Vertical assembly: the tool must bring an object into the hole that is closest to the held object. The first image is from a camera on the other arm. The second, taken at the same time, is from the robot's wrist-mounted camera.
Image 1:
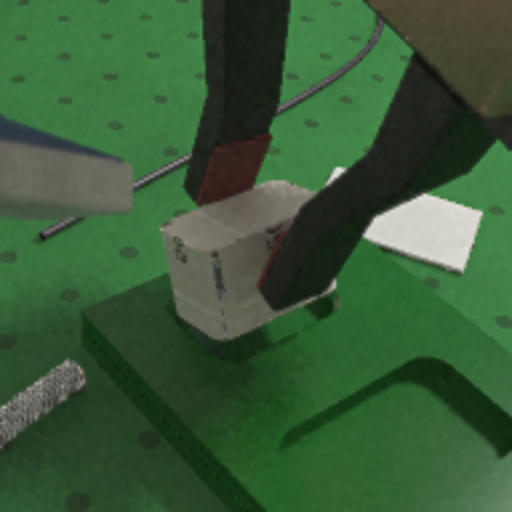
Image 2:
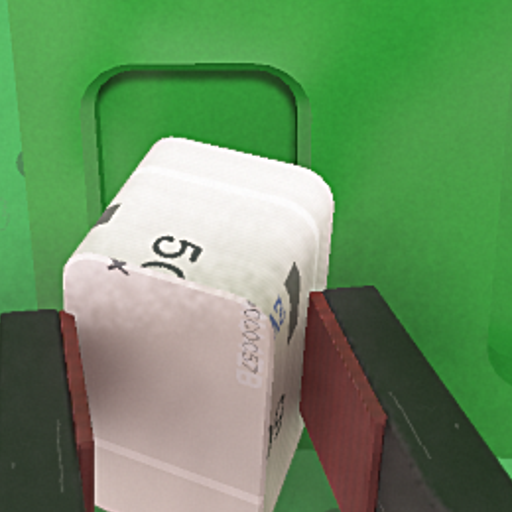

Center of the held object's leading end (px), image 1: [257, 299]
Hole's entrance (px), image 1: [255, 303]
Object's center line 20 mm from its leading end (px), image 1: [246, 228]
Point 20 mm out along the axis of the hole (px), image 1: [263, 245]
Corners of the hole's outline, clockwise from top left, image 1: [164, 303], [281, 251], [343, 303], [225, 363]
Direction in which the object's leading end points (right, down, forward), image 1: [0.17, 0.86, 0.48]
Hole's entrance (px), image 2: [197, 212]
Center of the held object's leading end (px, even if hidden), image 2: [234, 275]
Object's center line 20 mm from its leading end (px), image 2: [176, 385]
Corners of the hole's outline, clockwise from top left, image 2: [89, 75], [298, 75], [296, 339], [108, 333]
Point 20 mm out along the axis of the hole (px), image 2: [191, 311]
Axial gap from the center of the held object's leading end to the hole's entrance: 7.4 mm
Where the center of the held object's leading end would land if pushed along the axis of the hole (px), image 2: [234, 240]
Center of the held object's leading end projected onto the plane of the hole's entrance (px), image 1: [254, 320]

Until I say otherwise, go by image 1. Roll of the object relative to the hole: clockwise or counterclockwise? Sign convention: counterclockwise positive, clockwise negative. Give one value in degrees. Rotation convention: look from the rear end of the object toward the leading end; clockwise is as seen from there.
-4

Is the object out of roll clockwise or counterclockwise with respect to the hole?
Clockwise

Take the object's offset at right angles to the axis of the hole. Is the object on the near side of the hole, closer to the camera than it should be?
Yes

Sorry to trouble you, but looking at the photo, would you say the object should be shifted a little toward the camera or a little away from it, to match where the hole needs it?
away

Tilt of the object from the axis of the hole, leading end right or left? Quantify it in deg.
Right, 15°

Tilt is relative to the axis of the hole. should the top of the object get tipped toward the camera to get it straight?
yes

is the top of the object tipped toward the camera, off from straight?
no
